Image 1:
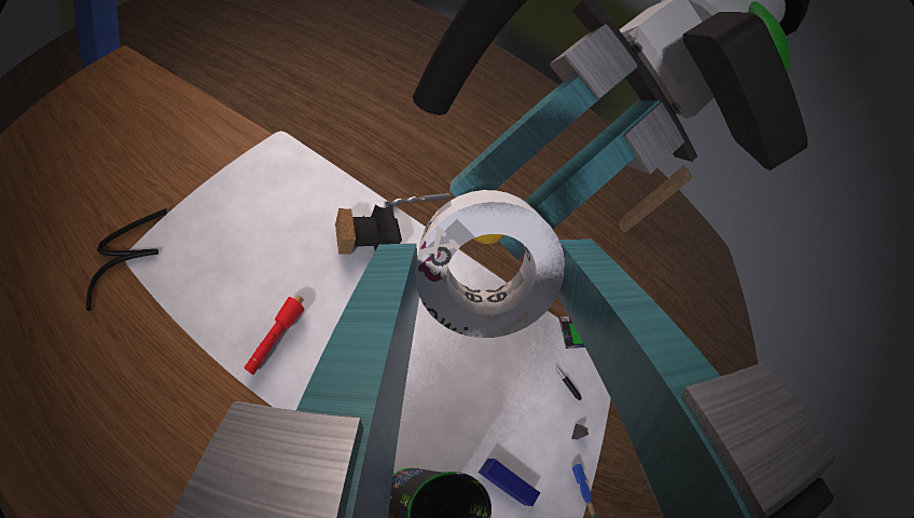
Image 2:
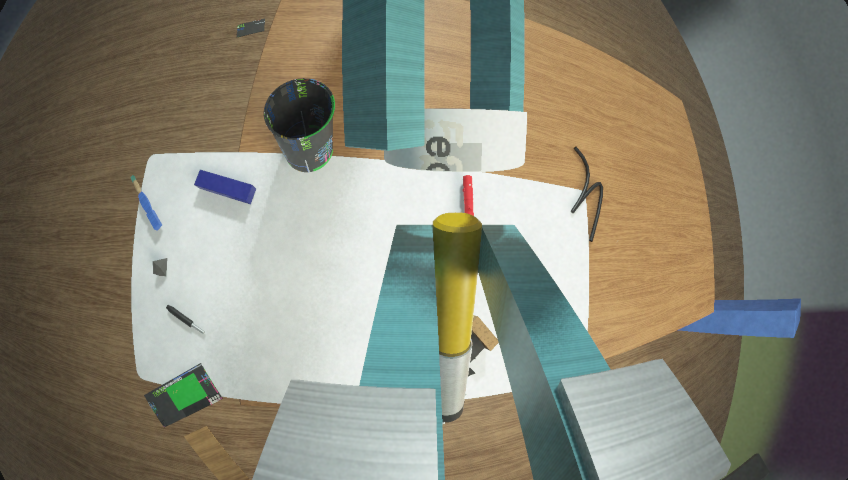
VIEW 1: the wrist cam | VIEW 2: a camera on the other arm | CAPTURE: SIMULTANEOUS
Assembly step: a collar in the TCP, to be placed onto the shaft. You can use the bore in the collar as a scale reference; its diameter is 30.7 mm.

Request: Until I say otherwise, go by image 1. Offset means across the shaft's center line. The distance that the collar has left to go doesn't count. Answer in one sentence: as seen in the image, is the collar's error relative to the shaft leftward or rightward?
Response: Its error is leftward.
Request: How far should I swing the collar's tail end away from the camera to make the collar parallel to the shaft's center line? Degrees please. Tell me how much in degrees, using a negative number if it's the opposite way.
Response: -0.4
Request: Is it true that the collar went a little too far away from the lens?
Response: Yes
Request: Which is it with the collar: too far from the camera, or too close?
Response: Too far from the camera, 3.7 mm.
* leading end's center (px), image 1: (485, 255)
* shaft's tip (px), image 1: (488, 225)
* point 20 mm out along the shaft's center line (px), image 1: (494, 241)
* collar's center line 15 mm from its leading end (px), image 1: (490, 272)
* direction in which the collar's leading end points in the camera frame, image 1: [-0.04, -0.41, 0.91]
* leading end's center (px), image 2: (454, 157)
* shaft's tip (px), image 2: (457, 219)
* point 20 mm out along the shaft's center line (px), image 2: (459, 166)
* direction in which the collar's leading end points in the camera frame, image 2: [0.01, 0.90, 0.43]
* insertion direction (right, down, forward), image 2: [0.00, 0.91, 0.42]
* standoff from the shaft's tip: 22.2 mm
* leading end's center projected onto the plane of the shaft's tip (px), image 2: (452, 213)
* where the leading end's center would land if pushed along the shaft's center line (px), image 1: (481, 236)
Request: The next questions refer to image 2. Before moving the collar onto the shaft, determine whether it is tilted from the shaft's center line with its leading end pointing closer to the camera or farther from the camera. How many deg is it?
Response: farther, 0.8 degrees
